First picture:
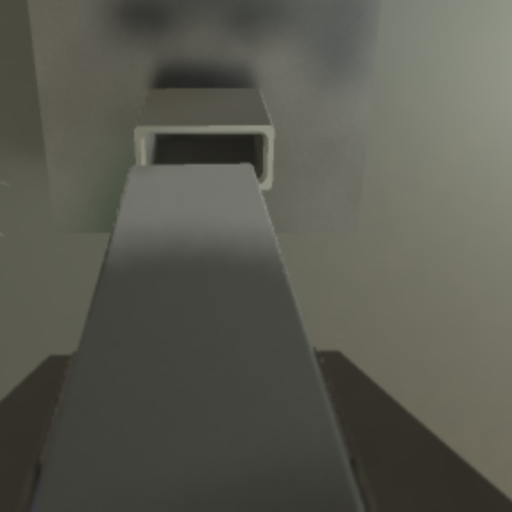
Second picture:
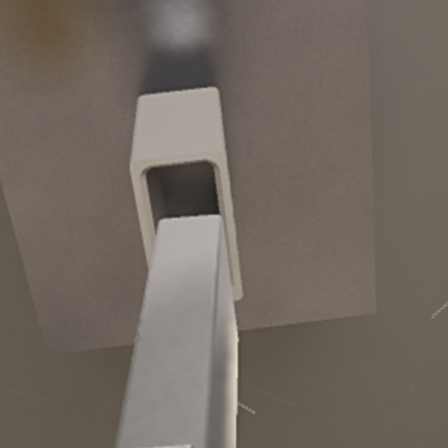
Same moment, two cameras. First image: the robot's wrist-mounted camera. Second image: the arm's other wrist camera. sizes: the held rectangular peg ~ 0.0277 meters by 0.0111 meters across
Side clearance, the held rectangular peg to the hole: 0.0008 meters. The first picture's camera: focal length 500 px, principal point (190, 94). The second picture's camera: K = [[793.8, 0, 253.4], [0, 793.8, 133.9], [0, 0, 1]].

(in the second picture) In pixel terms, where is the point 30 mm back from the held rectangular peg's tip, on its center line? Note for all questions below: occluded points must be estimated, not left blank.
(187, 406)
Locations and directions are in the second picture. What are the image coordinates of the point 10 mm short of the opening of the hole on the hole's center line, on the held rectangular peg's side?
(189, 265)
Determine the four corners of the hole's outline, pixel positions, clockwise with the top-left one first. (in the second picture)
(143, 171), (213, 162), (230, 291), (166, 299)
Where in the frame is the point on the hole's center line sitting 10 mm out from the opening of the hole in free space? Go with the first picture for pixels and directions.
(204, 177)
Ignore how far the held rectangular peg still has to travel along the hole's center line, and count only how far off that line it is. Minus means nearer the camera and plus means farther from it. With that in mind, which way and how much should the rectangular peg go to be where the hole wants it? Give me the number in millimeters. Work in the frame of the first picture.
-1.5 mm
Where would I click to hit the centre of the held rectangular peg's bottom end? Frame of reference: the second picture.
(199, 283)
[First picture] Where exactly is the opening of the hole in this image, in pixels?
(204, 158)
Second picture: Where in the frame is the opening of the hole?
(188, 234)
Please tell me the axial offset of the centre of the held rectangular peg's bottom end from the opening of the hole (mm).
11.8 mm
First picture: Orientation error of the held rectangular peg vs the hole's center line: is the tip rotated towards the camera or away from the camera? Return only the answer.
Away
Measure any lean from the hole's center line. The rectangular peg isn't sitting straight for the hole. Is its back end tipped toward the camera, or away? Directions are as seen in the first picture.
Toward
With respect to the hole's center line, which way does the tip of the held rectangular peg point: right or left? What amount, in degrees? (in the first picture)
Left, 2°
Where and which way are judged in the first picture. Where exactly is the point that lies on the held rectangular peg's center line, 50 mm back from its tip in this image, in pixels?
(194, 351)
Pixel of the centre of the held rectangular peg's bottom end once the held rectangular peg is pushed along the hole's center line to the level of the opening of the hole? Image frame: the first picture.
(192, 163)
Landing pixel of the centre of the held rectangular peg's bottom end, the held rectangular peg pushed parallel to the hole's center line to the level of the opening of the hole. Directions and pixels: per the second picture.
(198, 245)
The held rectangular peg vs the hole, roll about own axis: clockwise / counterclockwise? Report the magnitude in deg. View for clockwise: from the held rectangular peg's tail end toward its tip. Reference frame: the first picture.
0°
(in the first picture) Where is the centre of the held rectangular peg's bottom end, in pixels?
(191, 187)
